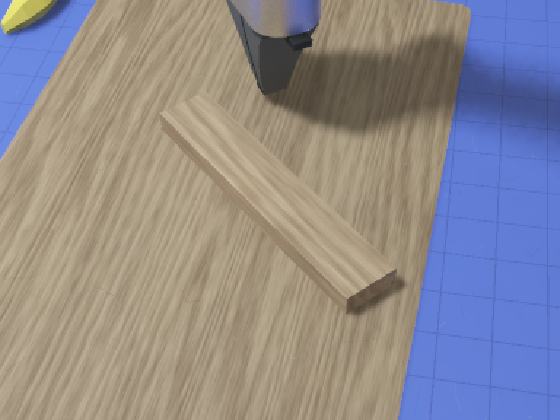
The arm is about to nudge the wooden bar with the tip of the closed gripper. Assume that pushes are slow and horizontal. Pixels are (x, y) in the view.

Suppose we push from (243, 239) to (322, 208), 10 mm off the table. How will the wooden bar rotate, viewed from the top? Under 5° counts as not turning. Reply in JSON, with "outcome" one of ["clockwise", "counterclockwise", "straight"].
{"outcome": "counterclockwise"}
